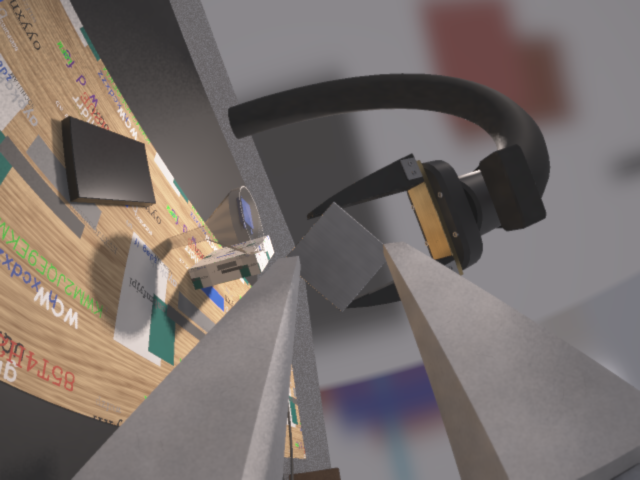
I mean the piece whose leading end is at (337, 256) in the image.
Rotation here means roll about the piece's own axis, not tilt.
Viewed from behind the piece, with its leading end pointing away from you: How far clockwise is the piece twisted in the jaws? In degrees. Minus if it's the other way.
29
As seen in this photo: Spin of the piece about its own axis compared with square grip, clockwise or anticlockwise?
anticlockwise
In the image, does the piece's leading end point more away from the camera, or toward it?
toward
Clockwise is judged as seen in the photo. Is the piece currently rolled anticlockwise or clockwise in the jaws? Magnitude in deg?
29 degrees anticlockwise
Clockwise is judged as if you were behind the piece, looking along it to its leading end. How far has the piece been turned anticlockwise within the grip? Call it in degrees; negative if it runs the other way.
-29
